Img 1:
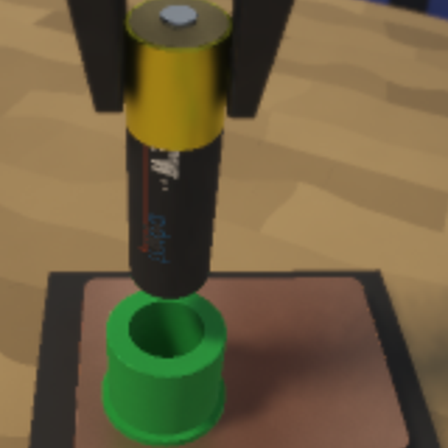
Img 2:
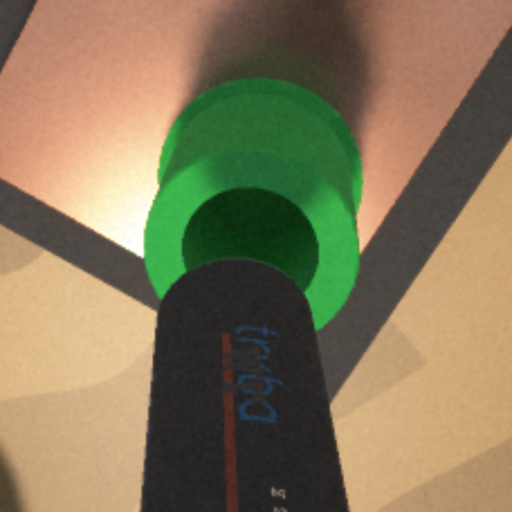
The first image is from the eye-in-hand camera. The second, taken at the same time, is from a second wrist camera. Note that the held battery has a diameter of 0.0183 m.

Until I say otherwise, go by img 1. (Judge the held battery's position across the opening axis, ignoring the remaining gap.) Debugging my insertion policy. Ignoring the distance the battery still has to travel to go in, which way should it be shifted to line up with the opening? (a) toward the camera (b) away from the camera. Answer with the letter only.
a
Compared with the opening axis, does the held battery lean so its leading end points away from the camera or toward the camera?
Away
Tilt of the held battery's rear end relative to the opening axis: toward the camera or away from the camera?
Toward
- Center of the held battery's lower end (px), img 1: (169, 268)
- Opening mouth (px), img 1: (166, 328)
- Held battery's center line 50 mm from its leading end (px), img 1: (176, 92)
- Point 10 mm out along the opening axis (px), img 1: (167, 300)
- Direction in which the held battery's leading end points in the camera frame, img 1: [-0.03, 0.70, 0.72]
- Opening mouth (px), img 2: (249, 251)
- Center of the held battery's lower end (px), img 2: (234, 324)
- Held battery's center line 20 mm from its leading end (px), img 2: (240, 450)
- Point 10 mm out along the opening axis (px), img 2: (245, 287)
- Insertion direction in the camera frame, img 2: [0.11, -0.21, 0.97]
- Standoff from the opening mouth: 20 mm
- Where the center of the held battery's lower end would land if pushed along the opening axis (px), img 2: (245, 248)
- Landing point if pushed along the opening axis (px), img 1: (166, 325)
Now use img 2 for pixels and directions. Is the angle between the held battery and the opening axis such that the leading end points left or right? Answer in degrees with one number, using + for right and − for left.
-7
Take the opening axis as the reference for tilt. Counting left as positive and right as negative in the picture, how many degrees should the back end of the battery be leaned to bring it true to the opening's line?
7°
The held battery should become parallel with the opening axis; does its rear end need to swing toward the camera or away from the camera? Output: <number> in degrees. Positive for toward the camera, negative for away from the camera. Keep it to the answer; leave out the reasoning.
4
